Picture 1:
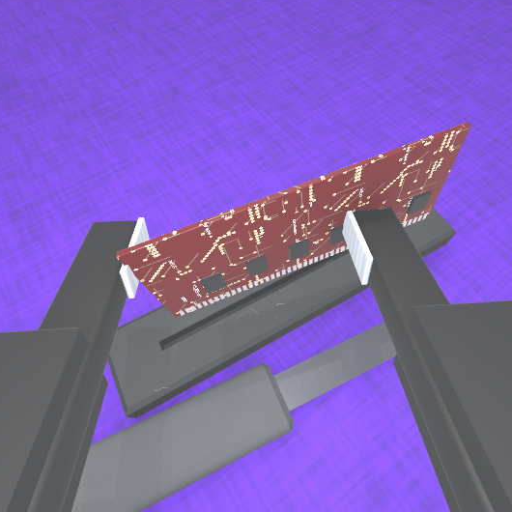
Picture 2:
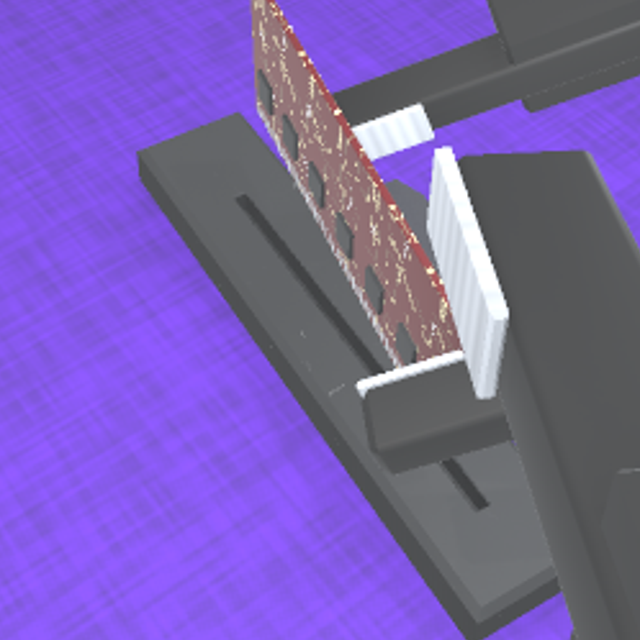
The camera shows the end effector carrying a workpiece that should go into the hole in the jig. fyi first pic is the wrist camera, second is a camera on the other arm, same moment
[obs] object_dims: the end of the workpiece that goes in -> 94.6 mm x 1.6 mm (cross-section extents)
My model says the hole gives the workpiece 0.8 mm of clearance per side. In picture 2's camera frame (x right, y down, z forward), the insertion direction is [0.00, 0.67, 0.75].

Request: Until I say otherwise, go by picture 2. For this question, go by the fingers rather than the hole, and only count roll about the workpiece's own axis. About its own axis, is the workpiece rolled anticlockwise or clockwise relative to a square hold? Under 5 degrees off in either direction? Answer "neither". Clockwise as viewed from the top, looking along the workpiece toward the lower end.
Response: Anticlockwise

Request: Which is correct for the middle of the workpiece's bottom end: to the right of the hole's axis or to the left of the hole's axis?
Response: Left

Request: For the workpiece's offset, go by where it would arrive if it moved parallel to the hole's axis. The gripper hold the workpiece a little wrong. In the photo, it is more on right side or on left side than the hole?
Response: Left side

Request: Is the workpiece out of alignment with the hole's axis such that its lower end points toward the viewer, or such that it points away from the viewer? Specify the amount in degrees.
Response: Away, 6 degrees

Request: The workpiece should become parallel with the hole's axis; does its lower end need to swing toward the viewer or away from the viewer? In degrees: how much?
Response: Toward, 6 degrees

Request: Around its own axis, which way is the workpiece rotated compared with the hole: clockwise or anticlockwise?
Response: Clockwise

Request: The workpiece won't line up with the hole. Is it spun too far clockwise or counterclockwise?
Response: It's spun 8° too far clockwise.

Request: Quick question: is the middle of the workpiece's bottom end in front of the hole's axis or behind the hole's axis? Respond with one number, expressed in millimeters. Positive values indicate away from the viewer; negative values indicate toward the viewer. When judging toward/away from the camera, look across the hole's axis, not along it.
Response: 8.1

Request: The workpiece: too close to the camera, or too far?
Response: Too far

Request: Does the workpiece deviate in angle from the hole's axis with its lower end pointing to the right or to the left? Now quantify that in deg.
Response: Right, 1 degree
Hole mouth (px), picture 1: (281,283)
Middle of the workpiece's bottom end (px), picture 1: (306,263)
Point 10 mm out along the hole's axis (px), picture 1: (282,272)
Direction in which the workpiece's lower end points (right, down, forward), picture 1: [0.10, 0.52, 0.85]
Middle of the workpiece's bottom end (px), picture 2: (343,262)
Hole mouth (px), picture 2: (348,334)
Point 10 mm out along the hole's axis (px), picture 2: (350,306)
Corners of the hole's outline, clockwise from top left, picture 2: (235,199), (247,194), (486,500), (473,507)
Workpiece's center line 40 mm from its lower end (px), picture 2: (348,142)
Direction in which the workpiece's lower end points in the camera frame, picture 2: [0.02, 0.58, 0.81]
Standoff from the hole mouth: 14.3 mm
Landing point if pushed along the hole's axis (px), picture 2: (340,304)
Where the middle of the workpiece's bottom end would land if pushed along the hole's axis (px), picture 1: (303,280)

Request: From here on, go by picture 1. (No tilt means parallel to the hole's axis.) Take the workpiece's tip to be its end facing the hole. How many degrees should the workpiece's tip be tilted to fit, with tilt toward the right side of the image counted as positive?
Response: -6°

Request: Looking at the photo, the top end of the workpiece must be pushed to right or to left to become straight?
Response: right

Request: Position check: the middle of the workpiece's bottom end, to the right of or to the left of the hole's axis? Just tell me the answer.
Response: Right
